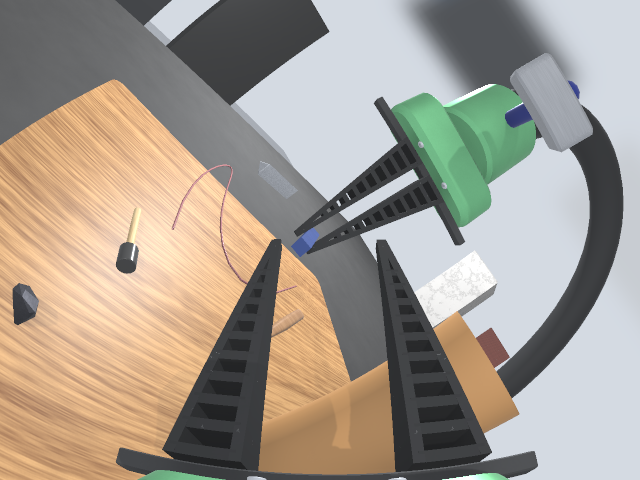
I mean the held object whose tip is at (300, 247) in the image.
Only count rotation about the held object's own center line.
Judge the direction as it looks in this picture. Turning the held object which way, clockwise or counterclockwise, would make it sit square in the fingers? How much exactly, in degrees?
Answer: Clockwise, 9 degrees
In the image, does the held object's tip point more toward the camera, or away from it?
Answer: Toward
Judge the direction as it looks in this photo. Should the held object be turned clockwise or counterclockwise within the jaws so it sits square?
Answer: Clockwise
